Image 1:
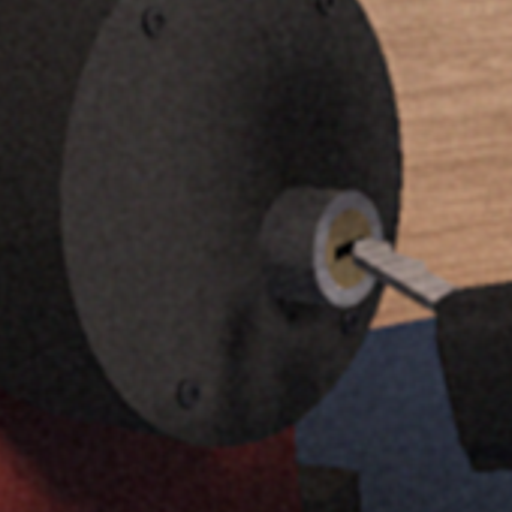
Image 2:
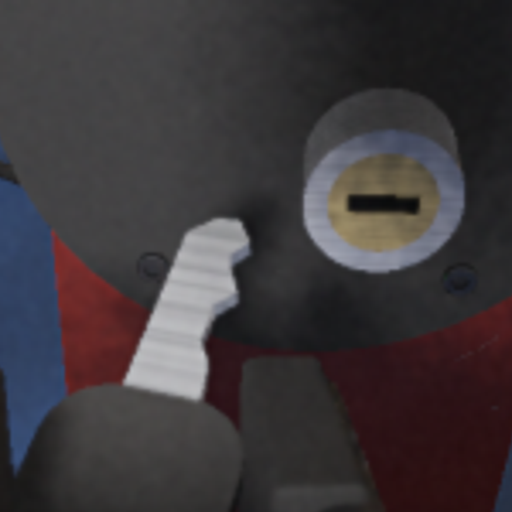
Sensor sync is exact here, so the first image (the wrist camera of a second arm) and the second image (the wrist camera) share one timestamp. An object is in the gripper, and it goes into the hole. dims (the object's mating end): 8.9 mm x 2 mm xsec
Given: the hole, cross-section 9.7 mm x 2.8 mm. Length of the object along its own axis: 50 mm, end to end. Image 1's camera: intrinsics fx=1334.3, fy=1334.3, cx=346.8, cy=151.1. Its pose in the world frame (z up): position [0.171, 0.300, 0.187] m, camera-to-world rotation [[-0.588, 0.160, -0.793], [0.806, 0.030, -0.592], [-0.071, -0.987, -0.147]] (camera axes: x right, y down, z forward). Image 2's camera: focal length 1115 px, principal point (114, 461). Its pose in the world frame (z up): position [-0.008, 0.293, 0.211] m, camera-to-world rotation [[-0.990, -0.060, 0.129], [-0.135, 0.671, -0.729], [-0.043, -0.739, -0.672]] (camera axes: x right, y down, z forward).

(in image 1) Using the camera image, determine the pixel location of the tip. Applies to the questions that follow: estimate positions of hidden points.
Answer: (361, 245)
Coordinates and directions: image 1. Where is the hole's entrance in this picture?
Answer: (349, 248)
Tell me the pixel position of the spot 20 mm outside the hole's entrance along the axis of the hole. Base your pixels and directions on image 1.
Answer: (440, 256)
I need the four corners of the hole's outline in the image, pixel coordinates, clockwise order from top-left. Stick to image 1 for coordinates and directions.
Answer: (333, 246), (364, 235), (365, 250), (334, 261)
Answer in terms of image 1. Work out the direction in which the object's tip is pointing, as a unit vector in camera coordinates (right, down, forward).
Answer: [-0.64, -0.34, 0.69]
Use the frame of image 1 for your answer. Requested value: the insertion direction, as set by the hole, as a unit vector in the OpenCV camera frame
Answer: [-0.81, -0.03, 0.59]
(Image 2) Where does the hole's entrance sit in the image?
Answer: (382, 204)
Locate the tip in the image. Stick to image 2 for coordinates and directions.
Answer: (230, 225)
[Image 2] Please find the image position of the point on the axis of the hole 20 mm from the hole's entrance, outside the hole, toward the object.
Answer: (389, 286)
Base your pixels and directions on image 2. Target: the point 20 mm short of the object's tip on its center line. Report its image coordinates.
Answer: (180, 351)
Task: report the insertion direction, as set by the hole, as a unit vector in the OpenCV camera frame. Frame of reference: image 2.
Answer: [0.14, -0.67, 0.73]
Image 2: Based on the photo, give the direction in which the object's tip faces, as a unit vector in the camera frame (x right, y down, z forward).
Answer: [0.33, -0.82, 0.47]
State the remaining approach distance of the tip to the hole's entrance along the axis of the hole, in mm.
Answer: 17 mm
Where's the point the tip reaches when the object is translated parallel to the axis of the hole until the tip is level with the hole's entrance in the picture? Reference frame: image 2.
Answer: (237, 158)
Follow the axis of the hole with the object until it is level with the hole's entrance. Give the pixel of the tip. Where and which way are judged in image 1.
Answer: (279, 238)
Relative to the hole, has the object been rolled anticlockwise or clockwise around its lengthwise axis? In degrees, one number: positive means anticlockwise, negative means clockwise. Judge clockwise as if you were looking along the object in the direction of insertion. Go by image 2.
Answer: 2
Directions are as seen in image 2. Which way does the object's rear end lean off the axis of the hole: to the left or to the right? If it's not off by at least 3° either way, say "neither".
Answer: left
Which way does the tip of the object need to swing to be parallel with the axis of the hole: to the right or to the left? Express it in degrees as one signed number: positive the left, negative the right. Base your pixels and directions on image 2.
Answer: 14
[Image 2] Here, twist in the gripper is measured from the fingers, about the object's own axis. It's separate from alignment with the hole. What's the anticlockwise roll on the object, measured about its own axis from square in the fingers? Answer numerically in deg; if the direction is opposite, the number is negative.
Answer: 7
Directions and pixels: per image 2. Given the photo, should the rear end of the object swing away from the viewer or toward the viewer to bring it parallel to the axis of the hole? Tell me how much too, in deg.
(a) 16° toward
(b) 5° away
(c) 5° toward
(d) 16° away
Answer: a
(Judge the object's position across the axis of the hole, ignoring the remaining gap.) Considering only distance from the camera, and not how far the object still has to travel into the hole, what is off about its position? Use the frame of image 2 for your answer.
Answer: It is too close to the camera
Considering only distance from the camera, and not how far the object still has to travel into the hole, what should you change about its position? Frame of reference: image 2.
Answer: Move it farther from the camera
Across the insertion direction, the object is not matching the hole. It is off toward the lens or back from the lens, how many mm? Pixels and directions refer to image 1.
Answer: Toward the lens, 21 mm.
